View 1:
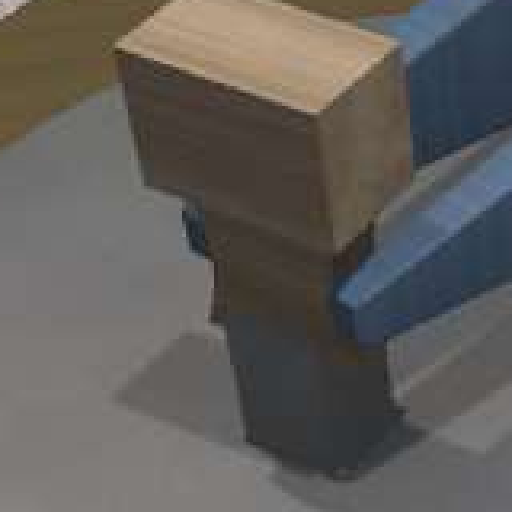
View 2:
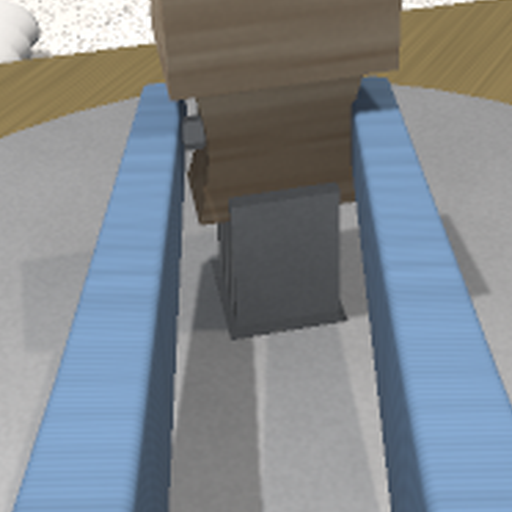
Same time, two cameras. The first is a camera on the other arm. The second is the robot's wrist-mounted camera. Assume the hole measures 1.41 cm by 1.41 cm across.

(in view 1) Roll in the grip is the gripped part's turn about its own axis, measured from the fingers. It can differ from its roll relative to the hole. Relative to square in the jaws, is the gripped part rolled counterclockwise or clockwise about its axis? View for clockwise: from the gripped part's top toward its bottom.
counterclockwise
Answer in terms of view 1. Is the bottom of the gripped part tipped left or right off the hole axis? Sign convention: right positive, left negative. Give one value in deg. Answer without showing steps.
0.0
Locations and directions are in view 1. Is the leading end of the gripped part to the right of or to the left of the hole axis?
left
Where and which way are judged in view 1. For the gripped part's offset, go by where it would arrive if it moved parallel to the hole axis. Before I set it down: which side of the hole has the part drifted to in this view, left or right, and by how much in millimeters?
Left, 0.6 millimeters
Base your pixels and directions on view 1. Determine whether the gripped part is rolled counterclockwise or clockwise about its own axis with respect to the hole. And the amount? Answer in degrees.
0.0°
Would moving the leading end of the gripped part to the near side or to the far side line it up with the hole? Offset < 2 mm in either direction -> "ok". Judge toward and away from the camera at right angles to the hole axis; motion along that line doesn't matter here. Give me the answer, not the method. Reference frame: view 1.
ok
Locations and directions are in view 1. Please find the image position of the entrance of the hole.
(327, 425)
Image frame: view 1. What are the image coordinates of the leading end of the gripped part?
(322, 427)
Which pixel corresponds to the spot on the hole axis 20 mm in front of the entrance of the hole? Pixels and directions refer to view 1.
(304, 287)
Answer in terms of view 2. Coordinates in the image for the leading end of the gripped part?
(277, 284)
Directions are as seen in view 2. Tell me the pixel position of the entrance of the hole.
(277, 289)
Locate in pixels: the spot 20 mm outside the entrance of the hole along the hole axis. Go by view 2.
(273, 157)
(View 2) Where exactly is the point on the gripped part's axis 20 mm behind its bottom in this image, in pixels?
(273, 152)
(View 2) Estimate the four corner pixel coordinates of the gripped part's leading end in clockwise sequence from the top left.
(222, 260), (312, 246), (336, 310), (239, 326)
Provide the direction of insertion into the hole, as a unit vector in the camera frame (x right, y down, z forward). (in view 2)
[0.04, 0.86, 0.51]
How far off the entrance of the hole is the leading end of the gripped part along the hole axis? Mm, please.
0.1 mm
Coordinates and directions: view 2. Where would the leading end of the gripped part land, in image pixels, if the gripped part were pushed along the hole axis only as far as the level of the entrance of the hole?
(277, 285)
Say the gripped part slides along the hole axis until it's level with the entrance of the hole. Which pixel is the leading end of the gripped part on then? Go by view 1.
(322, 428)
